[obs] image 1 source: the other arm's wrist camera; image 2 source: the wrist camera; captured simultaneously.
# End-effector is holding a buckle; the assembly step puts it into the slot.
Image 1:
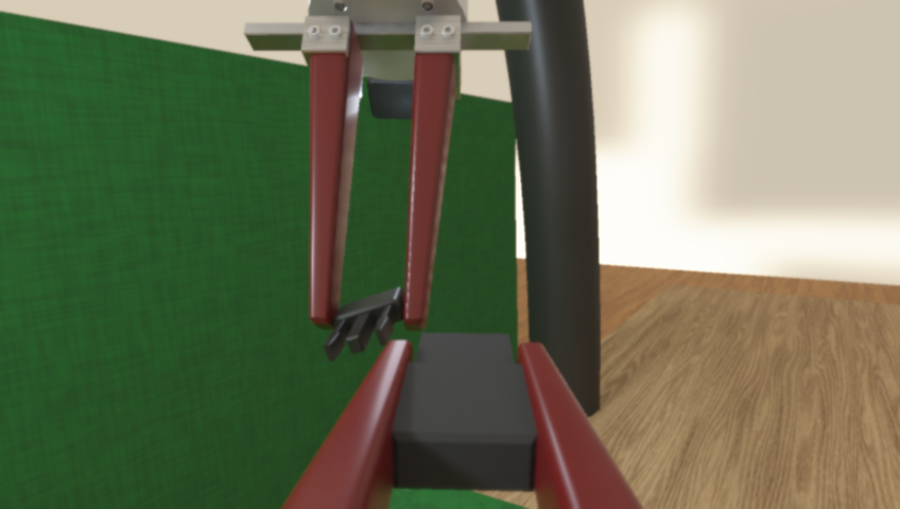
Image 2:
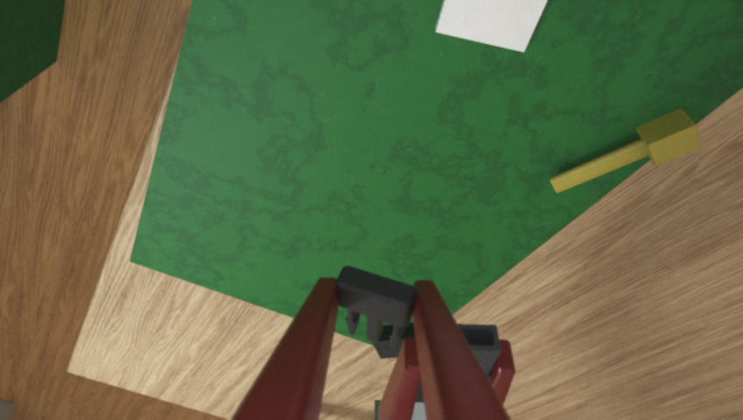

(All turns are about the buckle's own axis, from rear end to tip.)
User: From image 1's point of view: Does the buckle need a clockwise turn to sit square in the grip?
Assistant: yes
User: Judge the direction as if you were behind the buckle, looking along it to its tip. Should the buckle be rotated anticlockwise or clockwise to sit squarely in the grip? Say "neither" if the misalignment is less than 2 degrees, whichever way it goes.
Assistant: anticlockwise
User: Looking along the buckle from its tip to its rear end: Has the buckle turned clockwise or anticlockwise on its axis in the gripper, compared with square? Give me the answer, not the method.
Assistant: anticlockwise
